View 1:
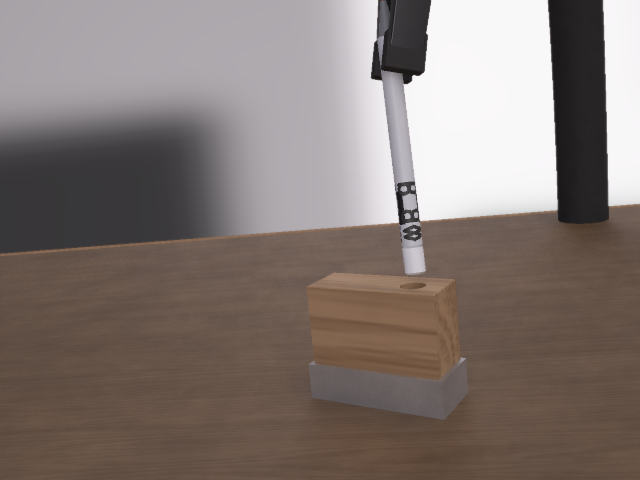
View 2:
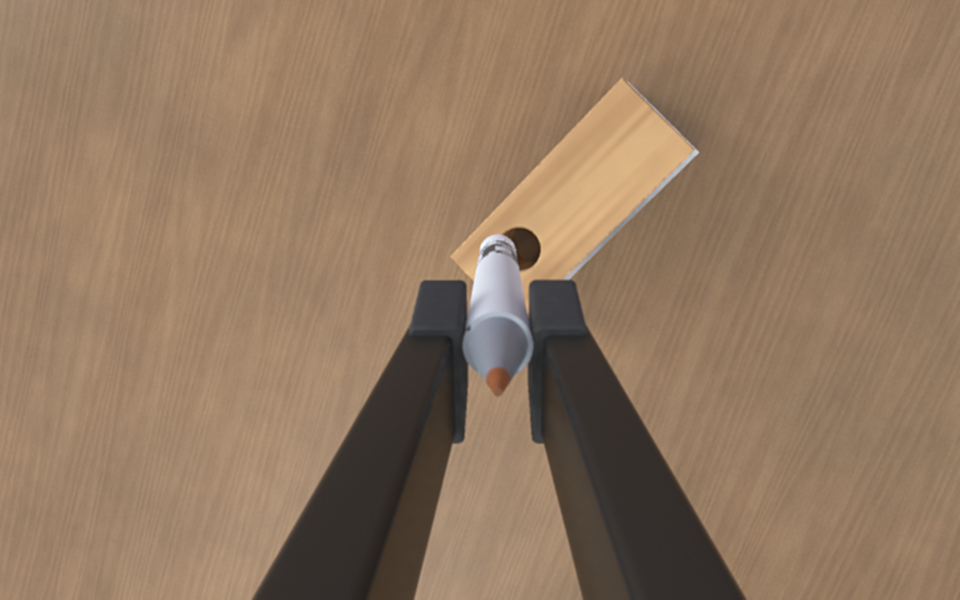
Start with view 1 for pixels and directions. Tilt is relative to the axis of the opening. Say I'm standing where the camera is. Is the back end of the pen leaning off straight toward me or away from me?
Away
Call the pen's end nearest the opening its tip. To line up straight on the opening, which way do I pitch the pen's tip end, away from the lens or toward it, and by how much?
Away from the lens, 11°
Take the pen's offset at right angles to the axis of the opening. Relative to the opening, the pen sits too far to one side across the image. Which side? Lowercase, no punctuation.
right
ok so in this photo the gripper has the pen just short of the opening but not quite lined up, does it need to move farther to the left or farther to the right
farther to the left
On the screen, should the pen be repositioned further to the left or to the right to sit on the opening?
It should be repositioned further to the left.
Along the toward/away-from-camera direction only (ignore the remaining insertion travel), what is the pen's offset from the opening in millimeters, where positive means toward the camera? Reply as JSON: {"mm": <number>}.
{"mm": 5}
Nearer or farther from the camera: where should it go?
farther
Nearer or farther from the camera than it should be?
nearer
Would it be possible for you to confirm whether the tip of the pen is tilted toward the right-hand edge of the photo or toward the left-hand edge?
It is tilted toward the right-hand edge.
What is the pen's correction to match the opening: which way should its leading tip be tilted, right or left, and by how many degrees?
Left, 3 degrees
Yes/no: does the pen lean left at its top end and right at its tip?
yes
